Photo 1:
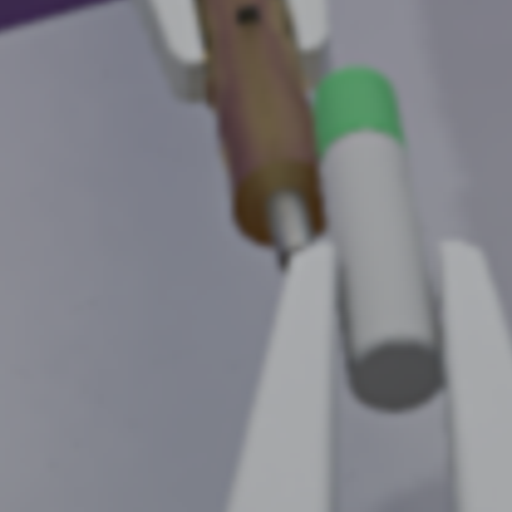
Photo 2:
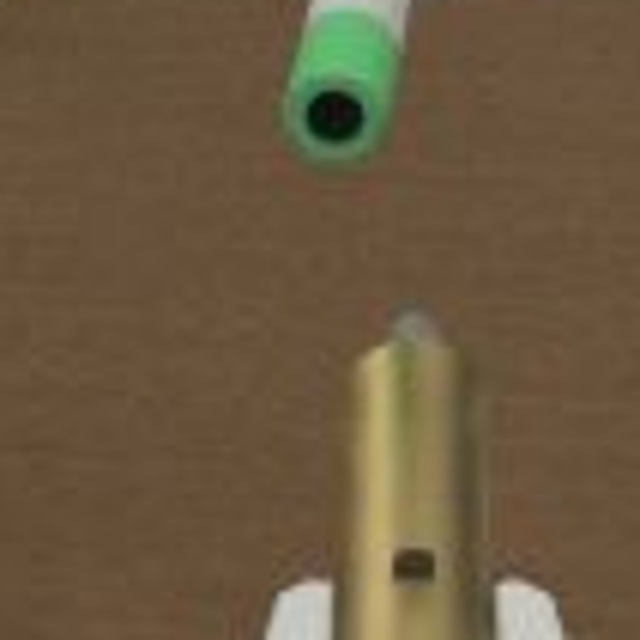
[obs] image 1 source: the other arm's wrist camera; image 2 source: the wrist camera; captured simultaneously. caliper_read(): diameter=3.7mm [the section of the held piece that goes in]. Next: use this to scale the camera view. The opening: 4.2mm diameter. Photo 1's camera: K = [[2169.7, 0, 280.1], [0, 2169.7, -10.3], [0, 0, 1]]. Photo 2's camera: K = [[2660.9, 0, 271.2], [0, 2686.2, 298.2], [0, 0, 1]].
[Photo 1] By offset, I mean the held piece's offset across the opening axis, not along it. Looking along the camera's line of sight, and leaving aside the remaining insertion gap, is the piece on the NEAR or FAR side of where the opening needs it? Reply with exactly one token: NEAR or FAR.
FAR
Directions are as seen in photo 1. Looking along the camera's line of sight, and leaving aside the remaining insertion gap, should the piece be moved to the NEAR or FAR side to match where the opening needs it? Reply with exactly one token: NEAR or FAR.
NEAR
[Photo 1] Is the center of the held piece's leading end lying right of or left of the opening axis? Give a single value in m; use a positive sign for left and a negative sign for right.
0.0067
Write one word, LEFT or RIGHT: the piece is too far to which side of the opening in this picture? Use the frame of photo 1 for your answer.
LEFT
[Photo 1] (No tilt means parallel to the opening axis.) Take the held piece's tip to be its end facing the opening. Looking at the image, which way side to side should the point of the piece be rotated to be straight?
Left
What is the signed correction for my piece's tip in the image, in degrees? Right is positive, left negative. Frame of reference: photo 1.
-5°
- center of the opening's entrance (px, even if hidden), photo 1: (354,100)
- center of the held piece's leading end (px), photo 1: (298,262)
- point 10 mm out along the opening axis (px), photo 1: (345,41)
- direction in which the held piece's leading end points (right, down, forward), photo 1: [0.13, 0.48, -0.87]
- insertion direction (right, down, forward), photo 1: [0.05, 0.49, -0.87]
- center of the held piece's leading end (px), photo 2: (413,335)
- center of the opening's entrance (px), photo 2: (334,117)
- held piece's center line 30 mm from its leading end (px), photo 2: (414,583)
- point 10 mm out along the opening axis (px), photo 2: (318,184)
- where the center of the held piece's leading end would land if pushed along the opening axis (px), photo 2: (414,333)
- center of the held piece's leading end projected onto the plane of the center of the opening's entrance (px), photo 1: (299,264)
